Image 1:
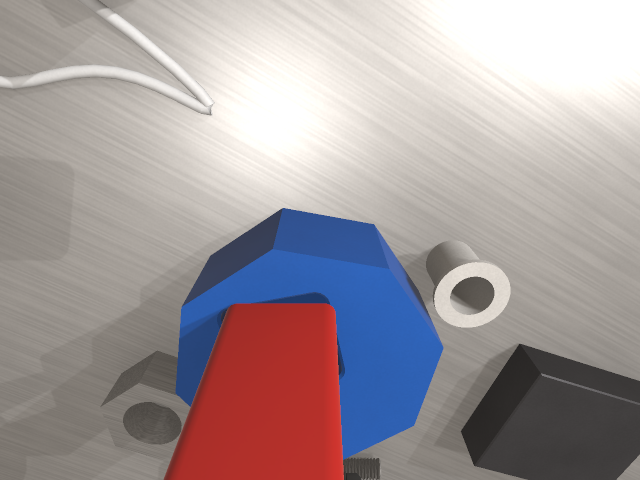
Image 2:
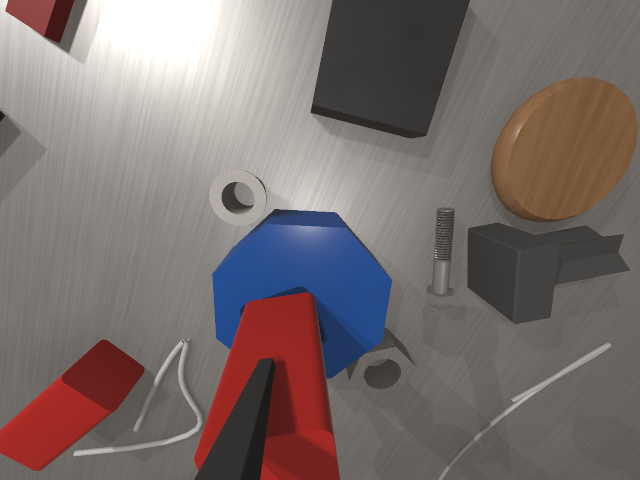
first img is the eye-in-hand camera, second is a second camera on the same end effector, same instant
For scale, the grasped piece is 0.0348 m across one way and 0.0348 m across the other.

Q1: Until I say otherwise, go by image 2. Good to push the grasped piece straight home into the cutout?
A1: Not yet. Roll the grasped piece 11 degrees anticlockwise, as seen from its back end. Then guide it straight in.
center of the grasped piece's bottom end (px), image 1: (282, 347)
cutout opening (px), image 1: (283, 346)
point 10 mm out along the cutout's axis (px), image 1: (280, 367)
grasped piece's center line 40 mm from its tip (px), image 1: (268, 456)
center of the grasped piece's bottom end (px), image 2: (284, 326)
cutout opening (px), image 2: (284, 325)
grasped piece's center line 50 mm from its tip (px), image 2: (278, 416)
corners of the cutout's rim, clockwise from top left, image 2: (238, 308), (305, 286), (327, 341), (265, 361)
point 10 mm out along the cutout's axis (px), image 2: (283, 338)
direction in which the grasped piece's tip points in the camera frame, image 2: [-0.07, -0.32, 0.94]
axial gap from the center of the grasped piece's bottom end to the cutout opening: 0.5 mm
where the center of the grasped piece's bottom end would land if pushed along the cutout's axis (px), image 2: (284, 325)
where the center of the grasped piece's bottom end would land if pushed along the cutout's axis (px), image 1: (283, 346)
